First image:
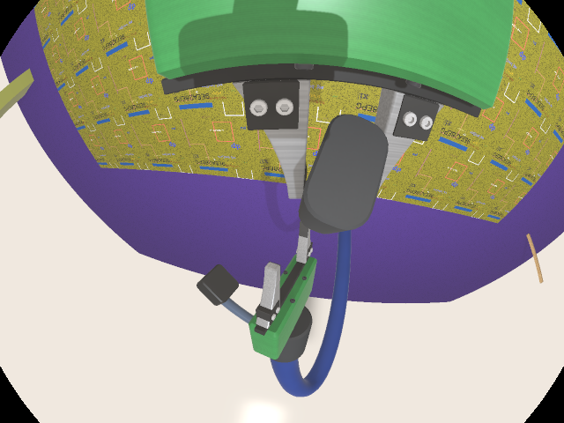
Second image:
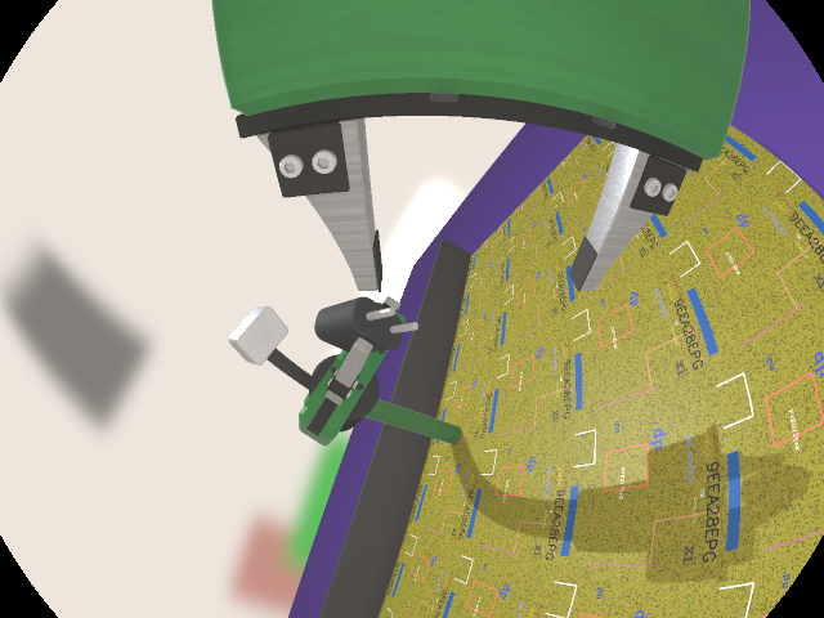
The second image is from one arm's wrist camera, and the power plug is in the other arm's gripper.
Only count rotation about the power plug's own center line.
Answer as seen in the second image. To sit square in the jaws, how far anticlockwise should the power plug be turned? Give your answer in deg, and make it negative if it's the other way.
-23
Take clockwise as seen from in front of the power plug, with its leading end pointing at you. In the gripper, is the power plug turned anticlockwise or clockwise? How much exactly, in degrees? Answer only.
23° anticlockwise
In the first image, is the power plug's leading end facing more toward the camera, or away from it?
away
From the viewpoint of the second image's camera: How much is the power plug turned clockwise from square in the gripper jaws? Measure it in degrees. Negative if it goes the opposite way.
-23
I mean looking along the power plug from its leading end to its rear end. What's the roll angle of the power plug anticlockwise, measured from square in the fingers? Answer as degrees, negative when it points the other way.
23
